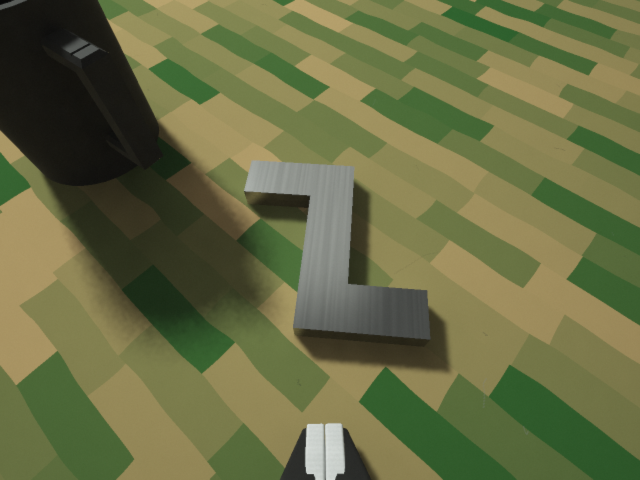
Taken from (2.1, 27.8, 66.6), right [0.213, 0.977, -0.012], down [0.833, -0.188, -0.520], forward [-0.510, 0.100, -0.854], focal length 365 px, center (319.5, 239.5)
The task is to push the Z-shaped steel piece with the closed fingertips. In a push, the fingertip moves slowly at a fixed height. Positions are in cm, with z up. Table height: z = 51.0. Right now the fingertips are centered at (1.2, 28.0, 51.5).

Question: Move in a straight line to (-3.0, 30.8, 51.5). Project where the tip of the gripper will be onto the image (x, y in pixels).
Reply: (365, 308)

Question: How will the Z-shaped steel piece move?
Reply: It slides, and turns counterclockwise by about 10° (seen from above).
